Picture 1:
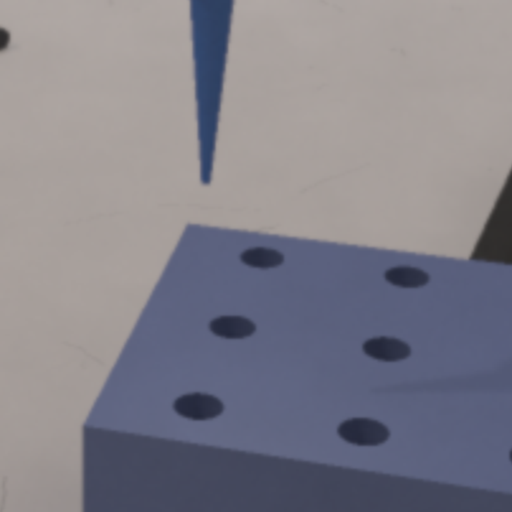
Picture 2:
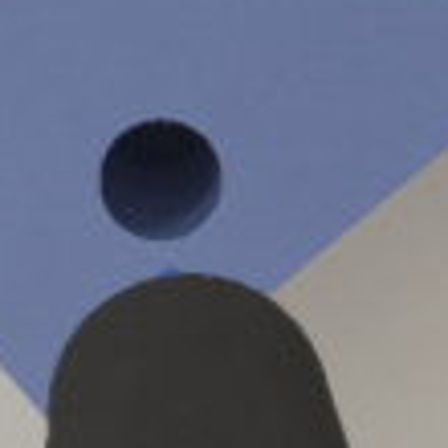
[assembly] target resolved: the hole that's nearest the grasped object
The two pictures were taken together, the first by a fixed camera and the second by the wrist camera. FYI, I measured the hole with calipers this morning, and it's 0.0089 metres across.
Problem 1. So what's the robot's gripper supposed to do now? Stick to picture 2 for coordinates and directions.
It's lined up and straight, so push it straight in.
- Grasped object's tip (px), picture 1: [205, 183]
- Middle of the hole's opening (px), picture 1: [198, 406]
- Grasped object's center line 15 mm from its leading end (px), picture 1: [208, 100]
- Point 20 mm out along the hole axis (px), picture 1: [201, 304]
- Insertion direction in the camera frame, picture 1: [0.00, 0.93, 0.37]
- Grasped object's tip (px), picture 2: [170, 279]
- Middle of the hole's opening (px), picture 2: [160, 180]
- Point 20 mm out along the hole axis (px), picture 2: [165, 224]
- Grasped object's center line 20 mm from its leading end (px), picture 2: [179, 342]
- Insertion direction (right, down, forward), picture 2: [0.01, -0.17, 0.98]
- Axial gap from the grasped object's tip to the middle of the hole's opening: 42.8 mm
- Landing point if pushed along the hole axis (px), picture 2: [160, 176]
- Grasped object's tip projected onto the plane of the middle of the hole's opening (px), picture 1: [199, 405]

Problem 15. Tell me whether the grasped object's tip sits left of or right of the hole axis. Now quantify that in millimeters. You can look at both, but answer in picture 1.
0.2 mm right
